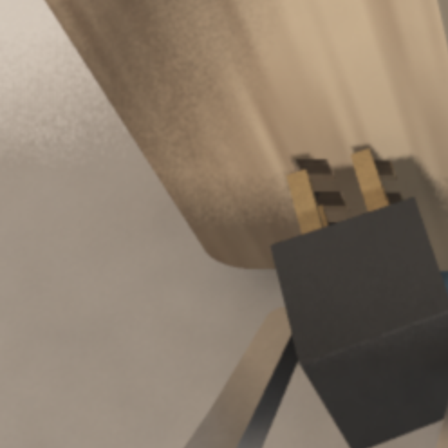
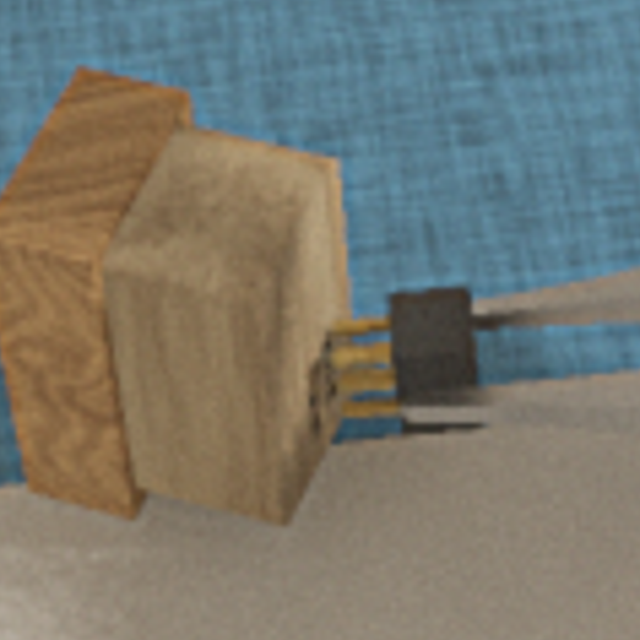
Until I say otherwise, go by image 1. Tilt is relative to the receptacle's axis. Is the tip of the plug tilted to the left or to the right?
The tip is tilted to the left.
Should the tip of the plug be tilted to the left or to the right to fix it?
The tip should be tilted to the right.
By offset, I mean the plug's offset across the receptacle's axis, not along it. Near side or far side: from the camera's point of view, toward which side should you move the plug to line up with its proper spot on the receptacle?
Far side
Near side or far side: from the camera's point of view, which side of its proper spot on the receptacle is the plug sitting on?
Near side
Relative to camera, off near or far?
Near
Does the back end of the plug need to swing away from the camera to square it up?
Yes
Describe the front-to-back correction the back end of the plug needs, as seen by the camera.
Leaning away from the camera
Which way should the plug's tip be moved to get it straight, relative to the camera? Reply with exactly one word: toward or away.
toward
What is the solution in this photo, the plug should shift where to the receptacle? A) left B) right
B
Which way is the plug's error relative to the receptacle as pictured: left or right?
Left
